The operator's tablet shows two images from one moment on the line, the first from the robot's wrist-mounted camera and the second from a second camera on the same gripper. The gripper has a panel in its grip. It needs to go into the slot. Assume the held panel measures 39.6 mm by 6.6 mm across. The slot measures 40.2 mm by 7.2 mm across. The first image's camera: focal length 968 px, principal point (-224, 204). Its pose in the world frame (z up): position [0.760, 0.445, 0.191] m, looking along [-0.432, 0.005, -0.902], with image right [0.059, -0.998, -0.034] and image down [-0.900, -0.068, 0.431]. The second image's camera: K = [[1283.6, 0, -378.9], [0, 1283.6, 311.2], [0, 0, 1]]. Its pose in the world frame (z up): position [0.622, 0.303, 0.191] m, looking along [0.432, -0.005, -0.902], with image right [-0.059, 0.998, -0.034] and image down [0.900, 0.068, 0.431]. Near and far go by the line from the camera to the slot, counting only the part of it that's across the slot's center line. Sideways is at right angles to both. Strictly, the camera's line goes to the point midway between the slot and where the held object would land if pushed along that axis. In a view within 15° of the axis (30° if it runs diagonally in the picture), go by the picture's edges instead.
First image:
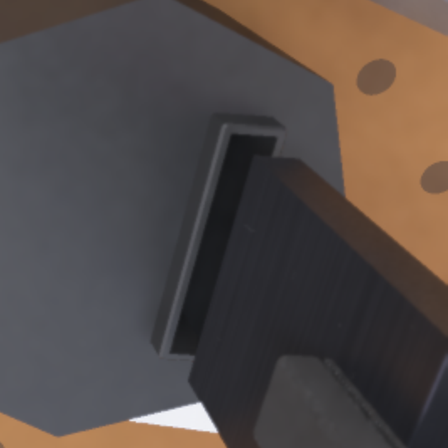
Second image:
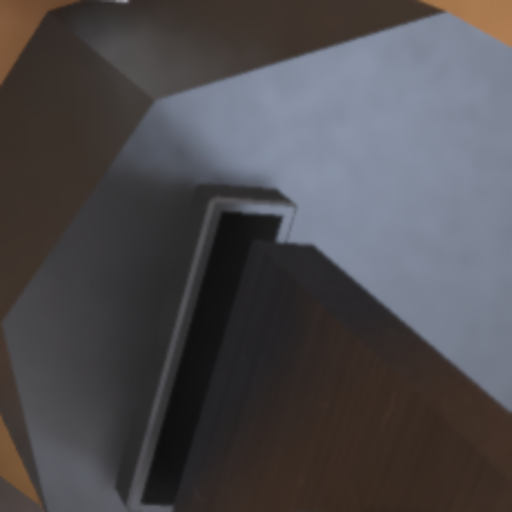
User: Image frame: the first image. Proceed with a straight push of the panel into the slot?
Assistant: Yes. It's lined up and straight, so guide it straight in.
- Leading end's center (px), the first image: (239, 275)
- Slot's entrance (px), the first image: (220, 251)
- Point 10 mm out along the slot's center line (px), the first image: (245, 282)
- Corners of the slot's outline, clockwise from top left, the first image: (230, 133), (278, 136), (211, 356), (168, 353)
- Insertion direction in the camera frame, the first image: [0.03, -0.43, 0.90]
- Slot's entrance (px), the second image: (207, 367)
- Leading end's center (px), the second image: (233, 399)
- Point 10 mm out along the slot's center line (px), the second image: (240, 409)
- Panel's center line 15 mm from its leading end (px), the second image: (290, 470)
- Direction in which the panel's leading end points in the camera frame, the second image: [0.03, -0.44, 0.90]
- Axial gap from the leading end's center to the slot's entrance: 8 mm
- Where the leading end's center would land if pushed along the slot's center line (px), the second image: (207, 367)
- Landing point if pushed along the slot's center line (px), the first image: (220, 251)
